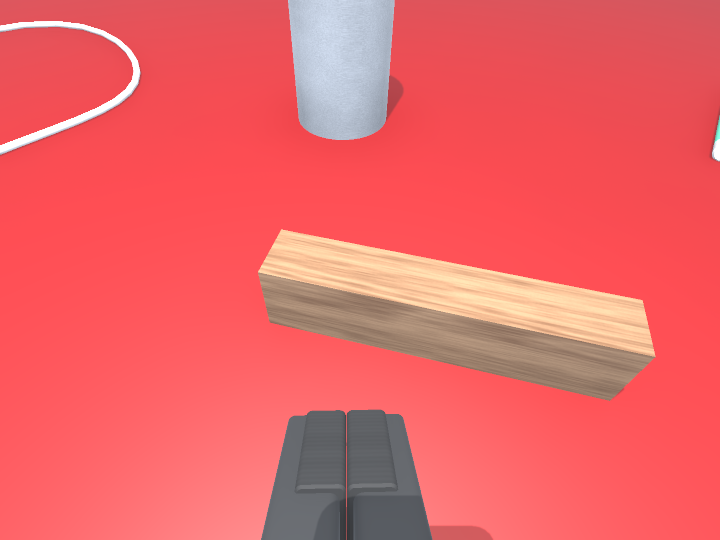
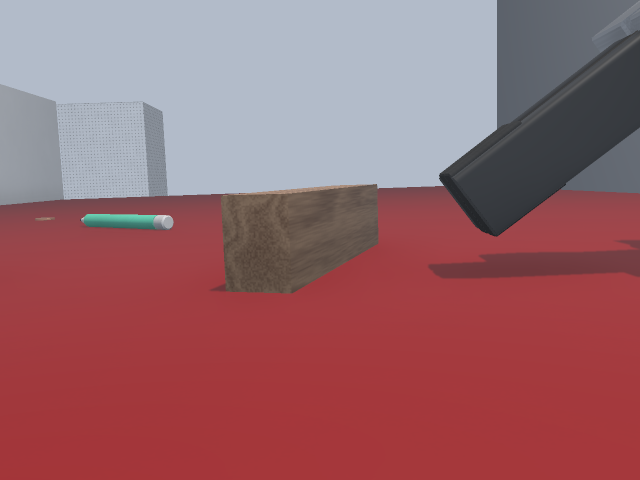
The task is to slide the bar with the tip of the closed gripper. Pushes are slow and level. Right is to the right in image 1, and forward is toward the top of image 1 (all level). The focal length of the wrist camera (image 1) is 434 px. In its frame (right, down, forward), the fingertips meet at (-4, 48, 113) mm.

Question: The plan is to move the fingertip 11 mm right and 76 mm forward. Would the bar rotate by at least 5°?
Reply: Yes.

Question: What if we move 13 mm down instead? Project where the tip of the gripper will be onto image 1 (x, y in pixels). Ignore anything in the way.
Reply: (346, 469)

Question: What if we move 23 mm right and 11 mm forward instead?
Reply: (428, 412)
